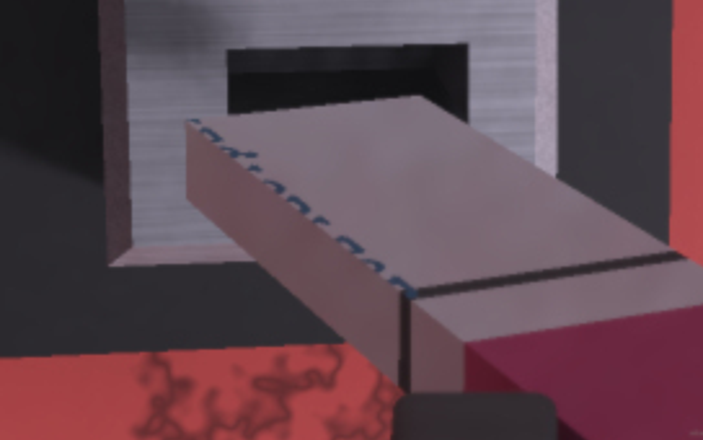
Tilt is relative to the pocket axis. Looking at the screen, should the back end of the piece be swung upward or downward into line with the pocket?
upward

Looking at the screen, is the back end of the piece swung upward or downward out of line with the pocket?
downward

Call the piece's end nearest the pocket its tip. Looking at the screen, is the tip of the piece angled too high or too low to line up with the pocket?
Too high

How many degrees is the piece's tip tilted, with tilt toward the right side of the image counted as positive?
-18°

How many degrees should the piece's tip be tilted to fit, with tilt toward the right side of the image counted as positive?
18°

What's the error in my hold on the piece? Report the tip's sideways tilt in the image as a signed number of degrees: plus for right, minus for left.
-18°

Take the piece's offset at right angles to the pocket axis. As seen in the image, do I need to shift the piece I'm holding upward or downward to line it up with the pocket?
upward

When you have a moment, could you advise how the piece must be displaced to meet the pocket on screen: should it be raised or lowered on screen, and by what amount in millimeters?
Raised, 2 mm

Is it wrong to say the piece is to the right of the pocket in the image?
Yes

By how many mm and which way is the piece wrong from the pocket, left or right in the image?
4 mm left
